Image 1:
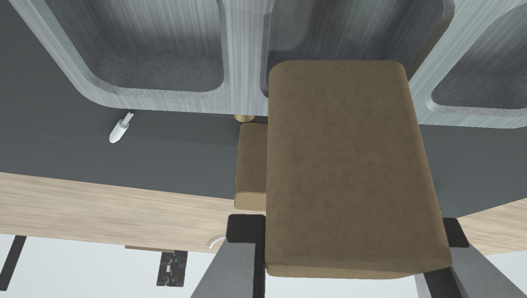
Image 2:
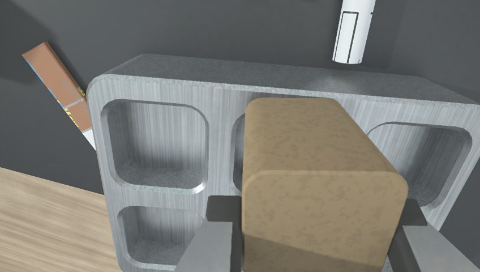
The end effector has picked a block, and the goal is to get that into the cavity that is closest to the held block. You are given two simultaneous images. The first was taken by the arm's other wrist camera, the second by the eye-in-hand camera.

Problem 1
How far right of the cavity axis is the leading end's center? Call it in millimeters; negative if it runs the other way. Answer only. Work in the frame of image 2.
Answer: 5.7
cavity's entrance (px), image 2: [281, 161]
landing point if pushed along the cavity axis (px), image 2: [289, 135]
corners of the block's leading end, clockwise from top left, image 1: [271, 60], [408, 60], [369, 131], [271, 130]
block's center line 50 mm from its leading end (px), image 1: [343, 268]
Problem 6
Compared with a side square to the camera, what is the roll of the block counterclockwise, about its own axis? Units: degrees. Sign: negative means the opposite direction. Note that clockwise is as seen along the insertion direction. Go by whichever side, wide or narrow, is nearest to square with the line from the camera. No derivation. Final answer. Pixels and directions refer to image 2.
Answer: -18
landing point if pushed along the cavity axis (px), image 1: [326, 88]
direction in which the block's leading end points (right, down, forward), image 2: [0.03, -0.45, 0.89]
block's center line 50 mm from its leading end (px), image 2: [317, 233]
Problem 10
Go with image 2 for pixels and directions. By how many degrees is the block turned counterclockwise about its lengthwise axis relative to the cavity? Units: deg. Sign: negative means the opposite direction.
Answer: 5
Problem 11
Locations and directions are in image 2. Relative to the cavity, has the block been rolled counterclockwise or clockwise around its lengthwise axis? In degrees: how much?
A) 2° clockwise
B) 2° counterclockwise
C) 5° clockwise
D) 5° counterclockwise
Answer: D
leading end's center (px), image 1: [328, 101]
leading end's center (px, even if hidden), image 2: [290, 141]
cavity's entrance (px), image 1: [342, 59]
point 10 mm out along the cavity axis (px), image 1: [345, 86]
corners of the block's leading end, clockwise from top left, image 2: [247, 98], [342, 99], [329, 178], [246, 177]
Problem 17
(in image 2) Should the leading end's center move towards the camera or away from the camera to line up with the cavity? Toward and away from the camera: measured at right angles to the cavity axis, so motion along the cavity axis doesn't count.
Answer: away
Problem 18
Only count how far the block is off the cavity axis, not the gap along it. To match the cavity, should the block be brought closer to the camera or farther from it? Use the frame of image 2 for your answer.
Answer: Farther
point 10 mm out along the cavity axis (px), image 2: [284, 173]
